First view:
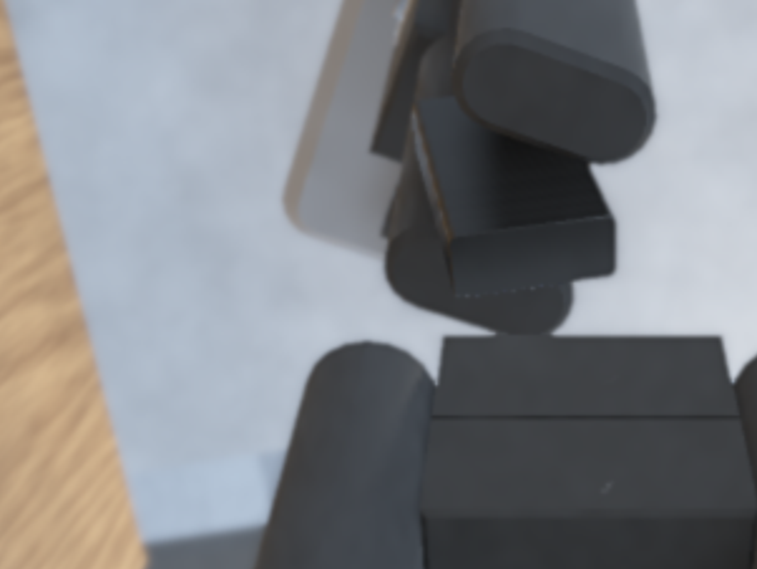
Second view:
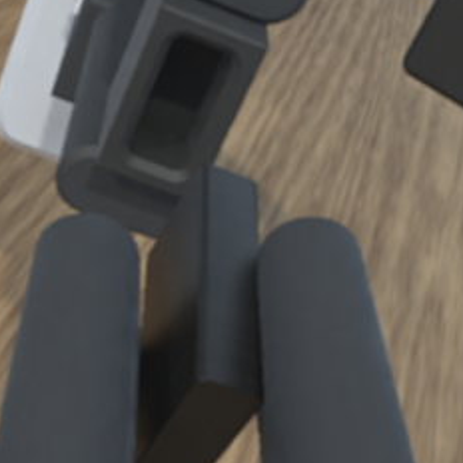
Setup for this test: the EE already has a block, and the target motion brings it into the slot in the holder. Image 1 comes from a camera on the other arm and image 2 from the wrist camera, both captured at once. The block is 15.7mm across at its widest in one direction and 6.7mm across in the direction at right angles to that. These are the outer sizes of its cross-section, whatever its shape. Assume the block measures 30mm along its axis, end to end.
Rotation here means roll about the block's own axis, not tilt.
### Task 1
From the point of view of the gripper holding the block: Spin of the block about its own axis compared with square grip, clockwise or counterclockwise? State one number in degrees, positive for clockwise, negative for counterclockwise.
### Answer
+23

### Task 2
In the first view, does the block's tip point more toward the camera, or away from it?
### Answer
toward

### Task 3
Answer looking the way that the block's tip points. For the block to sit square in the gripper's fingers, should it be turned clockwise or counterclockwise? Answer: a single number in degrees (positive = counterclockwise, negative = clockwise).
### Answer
+23

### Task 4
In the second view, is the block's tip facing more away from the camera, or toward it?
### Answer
away

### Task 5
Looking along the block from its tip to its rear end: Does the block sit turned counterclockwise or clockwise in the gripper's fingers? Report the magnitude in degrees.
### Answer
23° counterclockwise
